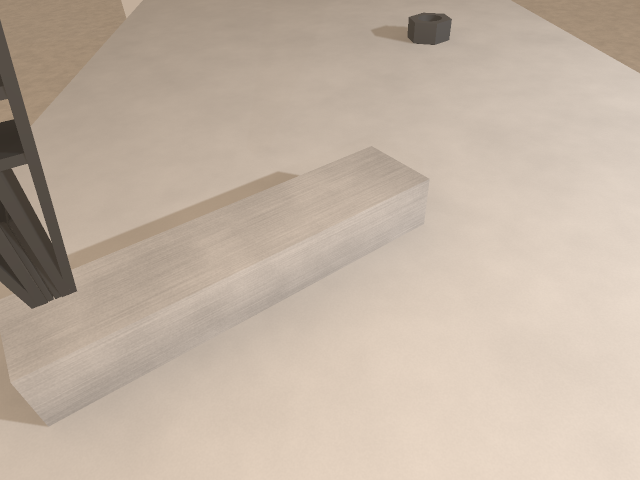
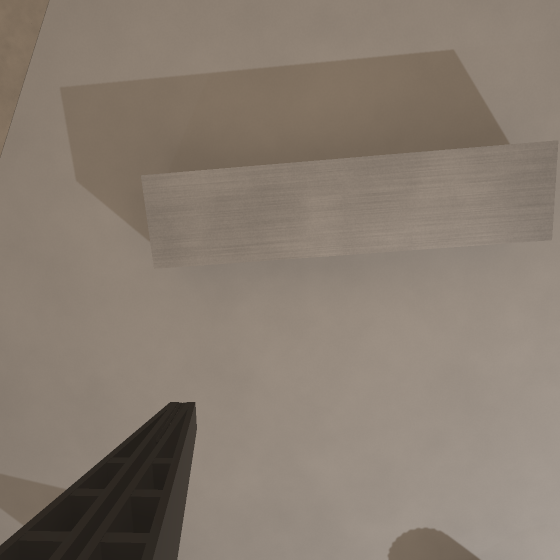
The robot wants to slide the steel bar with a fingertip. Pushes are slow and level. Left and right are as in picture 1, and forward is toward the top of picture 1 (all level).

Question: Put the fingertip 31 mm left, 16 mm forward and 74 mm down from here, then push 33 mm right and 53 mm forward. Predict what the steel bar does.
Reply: It slides, and turns clockwise by about 10° (seen from above).
